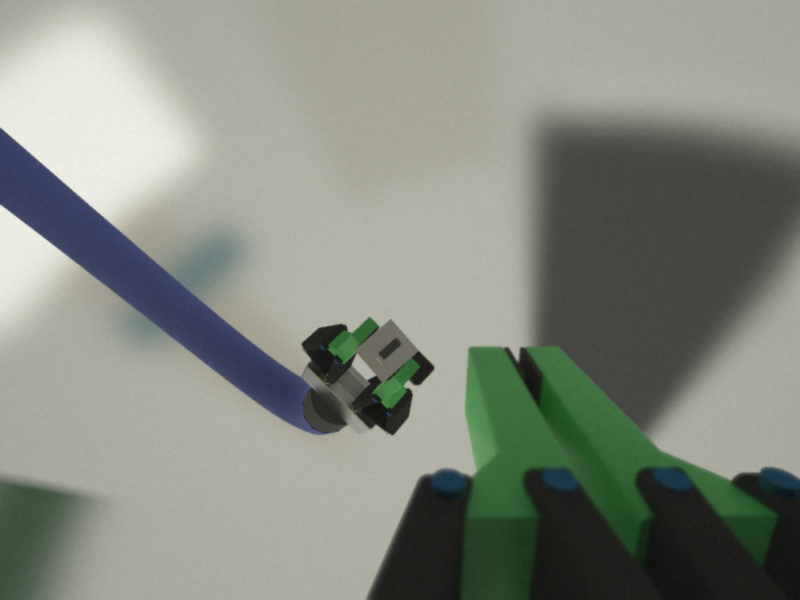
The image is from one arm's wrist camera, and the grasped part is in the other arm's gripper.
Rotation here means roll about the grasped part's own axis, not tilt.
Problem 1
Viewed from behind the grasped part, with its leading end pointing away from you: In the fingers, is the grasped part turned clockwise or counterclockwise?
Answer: counterclockwise
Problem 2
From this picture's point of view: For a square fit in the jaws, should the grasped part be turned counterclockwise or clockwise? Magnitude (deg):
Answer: counterclockwise, 4.4°
